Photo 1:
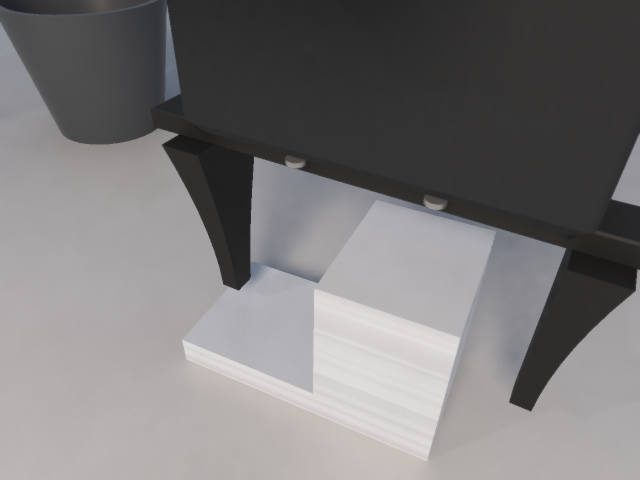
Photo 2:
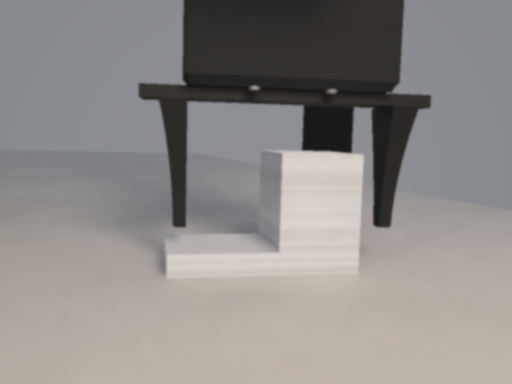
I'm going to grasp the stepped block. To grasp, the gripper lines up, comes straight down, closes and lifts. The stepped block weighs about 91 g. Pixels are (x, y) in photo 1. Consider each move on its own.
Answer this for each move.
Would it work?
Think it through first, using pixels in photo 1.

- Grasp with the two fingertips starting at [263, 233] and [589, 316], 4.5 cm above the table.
Way in: clear.
The fingers overlap it by 0.7 cm from their tips.
Width at the pads: 3.6 cm
Once gripped, the pads press on it head-on.
Weight: about 91 g
Center of mass: [373, 326], 1.0 cm horizontally from the middle of where it's gripped
The pads can hold that.
Answer: Yes

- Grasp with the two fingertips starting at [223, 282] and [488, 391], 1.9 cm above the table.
Way in: clear.
The fingers overlap it by 3.3 cm from their tips.
Width at the pads: 3.5 cm
Once gripped, the pads press on it head-on.
Weight: about 91 g
Center of mass: [373, 326], 0.9 cm horizontally from the middle of where it's gripped
The pads can hold that.
Answer: Yes

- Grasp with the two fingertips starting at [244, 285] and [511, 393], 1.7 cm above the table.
Way in: clear.
The fingers overlap it by 3.5 cm from their tips.
Width at the pads: 3.5 cm
Once gripped, the pads press on it head-on.
Weight: about 91 g
Center of mass: [373, 326], 0.9 cm horizontally from the middle of where it's gripped
The pads can hold that.
Answer: Yes

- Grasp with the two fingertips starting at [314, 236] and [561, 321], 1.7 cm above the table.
Way in: clear.
Between the pads: nothing. They close 0.8 cm to the side of it.
Answer: No

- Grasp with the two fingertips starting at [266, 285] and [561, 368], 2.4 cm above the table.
Way in: clear.
The fingers overlap it by 2.8 cm from their tips.
Width at the pads: 3.6 cm
Once gripped, the pads press on it head-on.
Weight: about 91 g
Center of mass: [373, 326], 1.0 cm horizontally from the middle of where it's gripped
The pads can hold that.
Answer: Yes

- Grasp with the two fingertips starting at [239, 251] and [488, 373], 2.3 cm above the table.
Way in: clear.
The fingers overlap it by 2.8 cm from their tips.
Width at the pads: 3.7 cm
Once gripped, the pads press on it about 5° from head-on.
Weight: about 91 g
Center of mass: [373, 326], 0.8 cm horizontally from the middle of where it's gripped
The pads can hold that.
Answer: Yes
